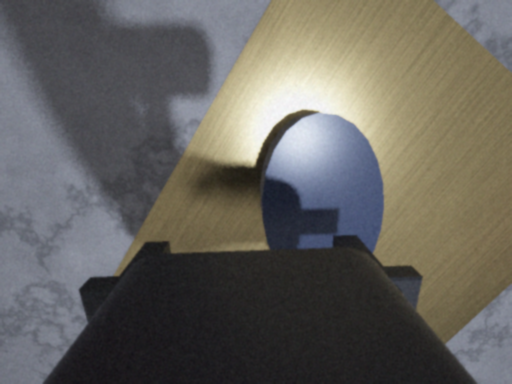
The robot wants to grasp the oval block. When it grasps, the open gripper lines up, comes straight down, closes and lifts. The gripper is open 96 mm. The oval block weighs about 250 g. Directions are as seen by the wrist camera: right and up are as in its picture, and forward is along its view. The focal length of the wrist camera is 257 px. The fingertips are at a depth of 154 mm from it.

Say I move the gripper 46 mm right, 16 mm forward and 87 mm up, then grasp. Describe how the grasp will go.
A finger catches its edge, and pushes it aside.
